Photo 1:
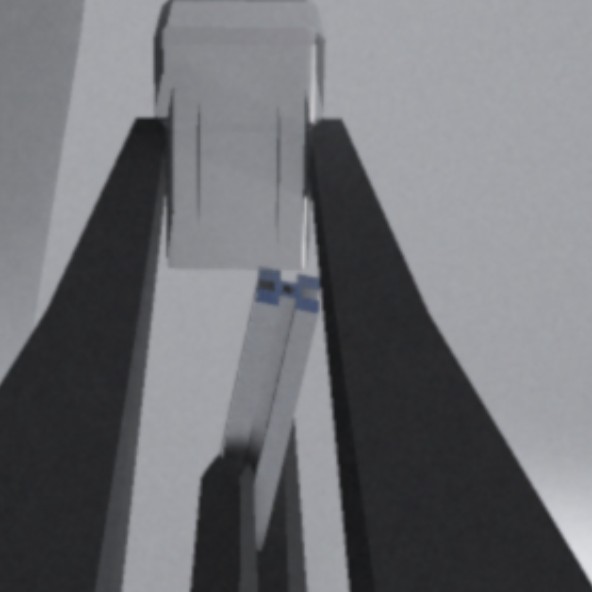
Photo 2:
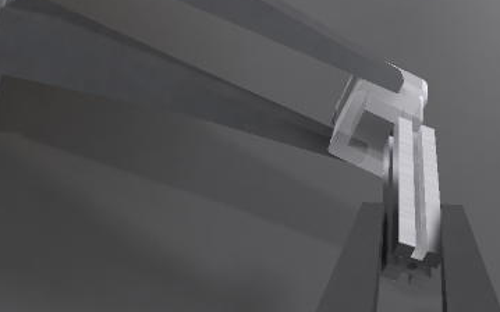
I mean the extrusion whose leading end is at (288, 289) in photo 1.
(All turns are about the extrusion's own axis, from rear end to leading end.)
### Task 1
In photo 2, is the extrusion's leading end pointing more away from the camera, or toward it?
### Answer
away

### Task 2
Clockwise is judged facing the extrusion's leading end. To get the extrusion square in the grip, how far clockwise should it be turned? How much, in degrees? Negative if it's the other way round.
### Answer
+22.2

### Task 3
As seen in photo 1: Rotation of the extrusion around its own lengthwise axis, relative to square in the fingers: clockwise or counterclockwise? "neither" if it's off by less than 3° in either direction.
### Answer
counterclockwise
